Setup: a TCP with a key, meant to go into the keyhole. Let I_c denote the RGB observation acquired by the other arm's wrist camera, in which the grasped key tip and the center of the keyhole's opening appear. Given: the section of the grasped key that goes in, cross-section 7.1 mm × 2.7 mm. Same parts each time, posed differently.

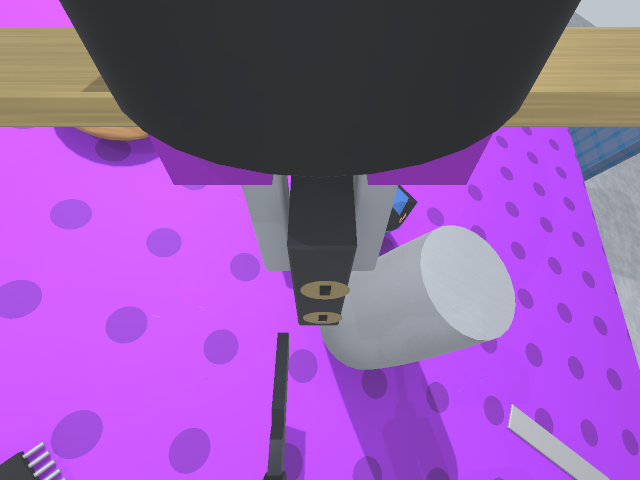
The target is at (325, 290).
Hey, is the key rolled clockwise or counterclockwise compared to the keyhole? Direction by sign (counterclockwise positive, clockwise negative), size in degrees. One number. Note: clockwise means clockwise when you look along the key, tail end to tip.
0

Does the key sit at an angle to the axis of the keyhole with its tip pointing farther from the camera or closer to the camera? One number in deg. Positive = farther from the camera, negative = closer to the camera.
0

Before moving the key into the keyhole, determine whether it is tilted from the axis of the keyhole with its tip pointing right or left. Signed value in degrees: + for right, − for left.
0

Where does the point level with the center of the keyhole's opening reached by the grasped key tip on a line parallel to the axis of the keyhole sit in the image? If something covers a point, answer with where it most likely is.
(285, 292)

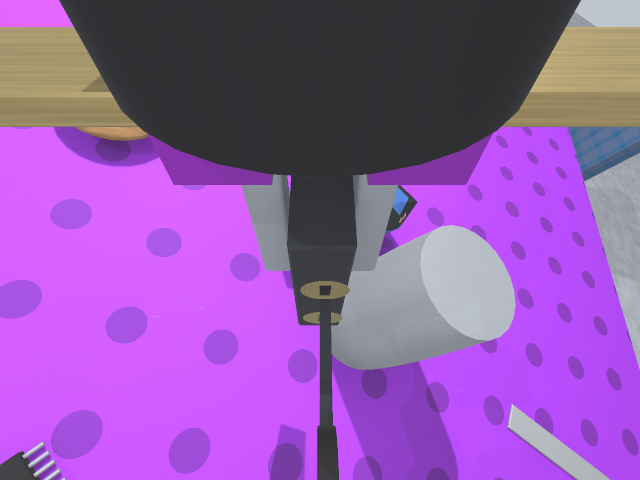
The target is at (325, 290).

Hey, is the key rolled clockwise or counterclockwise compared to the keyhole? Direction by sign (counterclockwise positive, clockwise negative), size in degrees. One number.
0

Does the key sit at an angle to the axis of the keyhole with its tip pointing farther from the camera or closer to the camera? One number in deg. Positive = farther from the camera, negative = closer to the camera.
0

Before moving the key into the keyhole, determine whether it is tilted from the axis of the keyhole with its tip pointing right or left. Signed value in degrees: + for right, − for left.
0

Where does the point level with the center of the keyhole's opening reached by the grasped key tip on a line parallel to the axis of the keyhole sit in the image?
(325, 290)

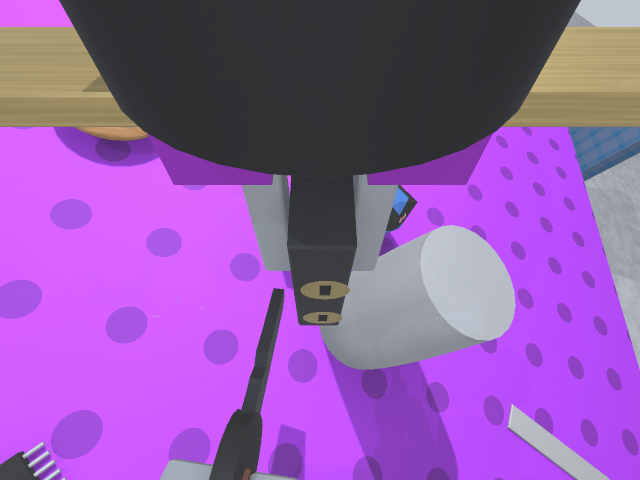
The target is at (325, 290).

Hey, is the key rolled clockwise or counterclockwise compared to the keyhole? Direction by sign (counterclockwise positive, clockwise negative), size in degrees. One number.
+1

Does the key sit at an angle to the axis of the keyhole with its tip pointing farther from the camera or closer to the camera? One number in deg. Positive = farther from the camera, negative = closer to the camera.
+7

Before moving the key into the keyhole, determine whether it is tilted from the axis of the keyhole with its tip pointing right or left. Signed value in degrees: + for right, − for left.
+8

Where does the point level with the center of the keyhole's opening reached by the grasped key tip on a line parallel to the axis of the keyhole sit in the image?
(279, 287)

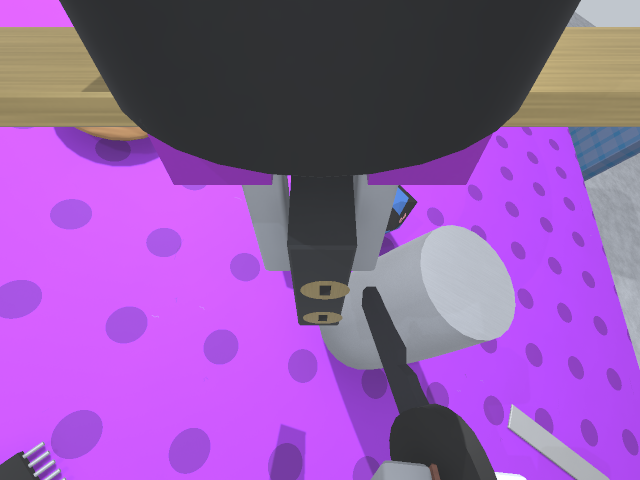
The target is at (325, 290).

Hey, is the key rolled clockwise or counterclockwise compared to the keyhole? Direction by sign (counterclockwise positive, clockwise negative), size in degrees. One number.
-25

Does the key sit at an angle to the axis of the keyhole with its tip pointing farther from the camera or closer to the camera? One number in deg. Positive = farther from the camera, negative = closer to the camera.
+3

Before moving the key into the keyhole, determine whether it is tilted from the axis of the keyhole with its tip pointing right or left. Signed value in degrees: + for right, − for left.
-15

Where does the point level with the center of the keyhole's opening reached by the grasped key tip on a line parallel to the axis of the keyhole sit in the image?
(369, 286)

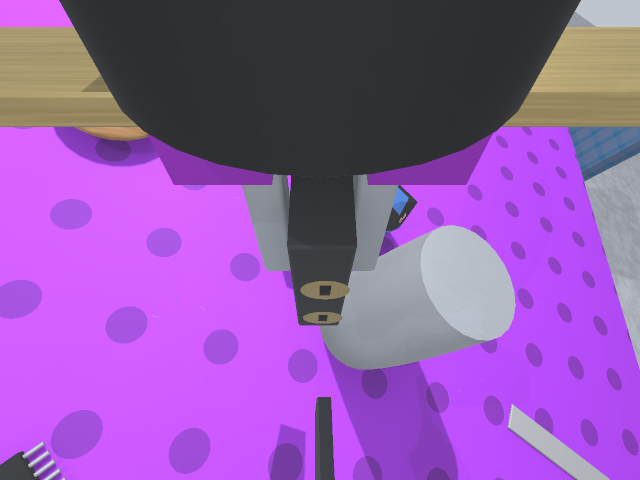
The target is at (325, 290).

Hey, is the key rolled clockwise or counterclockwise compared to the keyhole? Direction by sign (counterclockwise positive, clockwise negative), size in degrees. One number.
-9

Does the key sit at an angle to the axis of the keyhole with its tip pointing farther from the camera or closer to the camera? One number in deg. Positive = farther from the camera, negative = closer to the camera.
+1

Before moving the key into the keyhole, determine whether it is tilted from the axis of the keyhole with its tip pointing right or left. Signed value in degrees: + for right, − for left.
-1

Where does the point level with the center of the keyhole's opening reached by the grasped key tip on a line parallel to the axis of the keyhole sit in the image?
(323, 284)

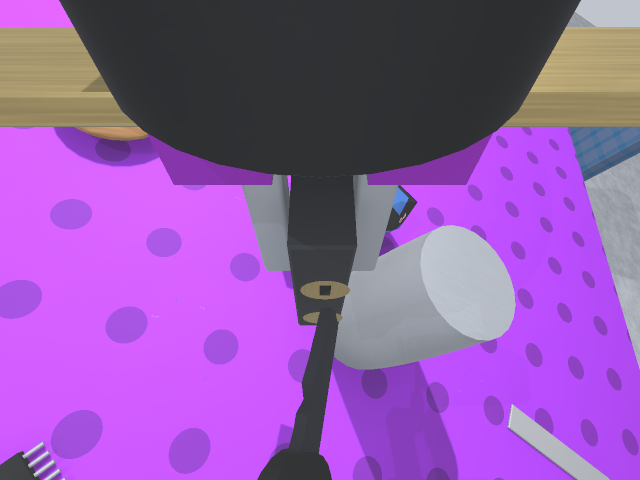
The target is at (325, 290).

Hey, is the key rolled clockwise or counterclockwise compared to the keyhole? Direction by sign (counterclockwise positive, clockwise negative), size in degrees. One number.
+31

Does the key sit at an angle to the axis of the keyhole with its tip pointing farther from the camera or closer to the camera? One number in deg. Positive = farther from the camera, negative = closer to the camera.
0

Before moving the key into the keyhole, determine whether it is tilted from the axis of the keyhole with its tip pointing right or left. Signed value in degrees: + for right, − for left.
+10

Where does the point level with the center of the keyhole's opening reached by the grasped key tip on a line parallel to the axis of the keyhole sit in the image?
(327, 280)

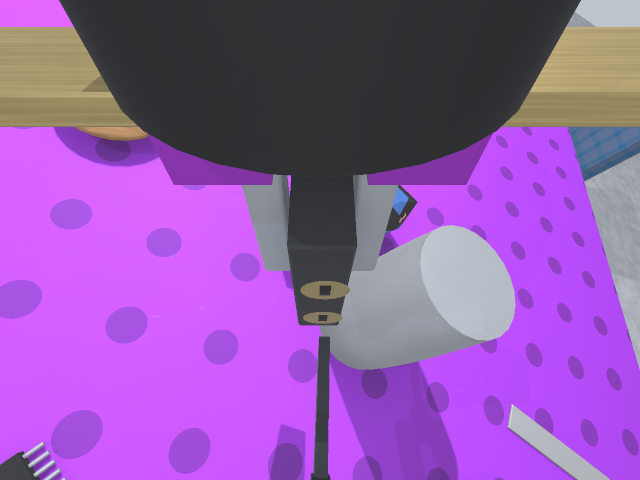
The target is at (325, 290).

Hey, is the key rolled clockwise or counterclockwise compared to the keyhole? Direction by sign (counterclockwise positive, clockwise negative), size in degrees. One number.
-2

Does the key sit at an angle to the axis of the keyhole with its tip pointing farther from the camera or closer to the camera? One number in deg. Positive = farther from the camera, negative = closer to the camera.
0

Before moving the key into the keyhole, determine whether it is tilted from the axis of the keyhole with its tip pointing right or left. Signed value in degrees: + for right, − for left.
+2

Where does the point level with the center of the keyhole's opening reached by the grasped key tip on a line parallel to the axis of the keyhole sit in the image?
(324, 294)

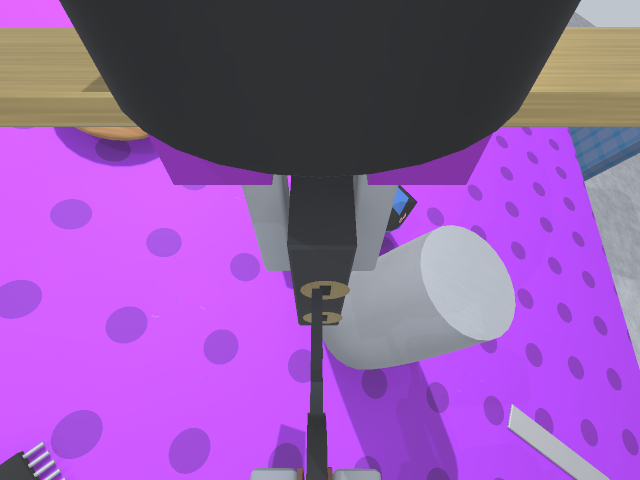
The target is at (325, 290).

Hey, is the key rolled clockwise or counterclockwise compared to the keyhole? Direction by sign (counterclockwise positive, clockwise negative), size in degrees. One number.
-1

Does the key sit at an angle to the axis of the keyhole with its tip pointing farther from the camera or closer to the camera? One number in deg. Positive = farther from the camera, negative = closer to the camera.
0

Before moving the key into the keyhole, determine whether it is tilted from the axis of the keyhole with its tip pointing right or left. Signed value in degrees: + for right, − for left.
0

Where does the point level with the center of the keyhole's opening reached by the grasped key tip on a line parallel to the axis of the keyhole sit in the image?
(317, 288)
